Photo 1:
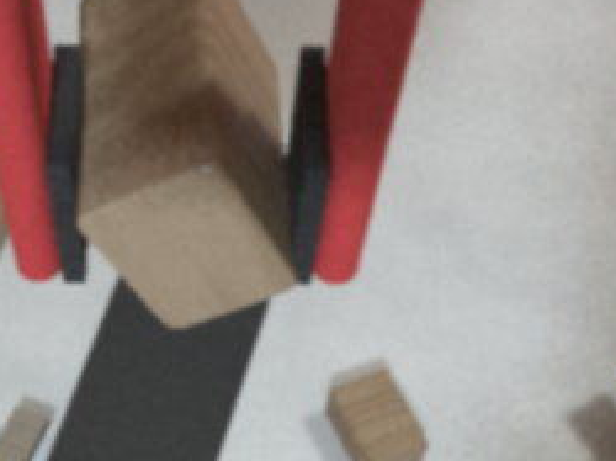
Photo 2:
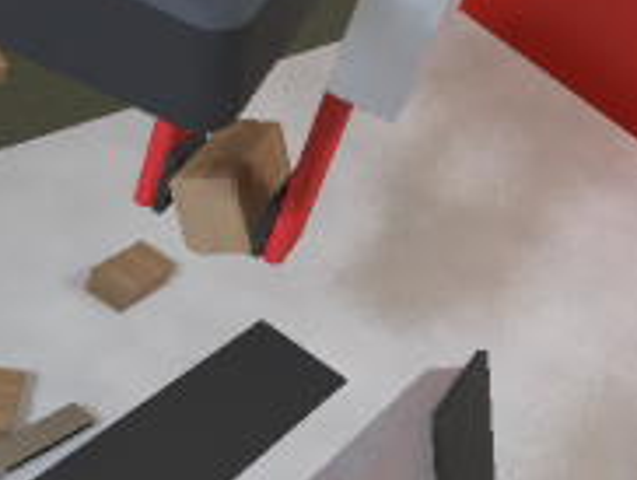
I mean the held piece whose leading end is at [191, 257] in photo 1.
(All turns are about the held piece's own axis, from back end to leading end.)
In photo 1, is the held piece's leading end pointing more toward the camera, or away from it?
Toward

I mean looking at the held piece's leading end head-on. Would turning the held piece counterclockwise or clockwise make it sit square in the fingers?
Clockwise

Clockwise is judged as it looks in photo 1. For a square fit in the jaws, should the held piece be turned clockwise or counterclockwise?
Clockwise

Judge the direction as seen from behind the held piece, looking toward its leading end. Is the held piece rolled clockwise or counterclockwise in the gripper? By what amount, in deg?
Clockwise, 28 deg
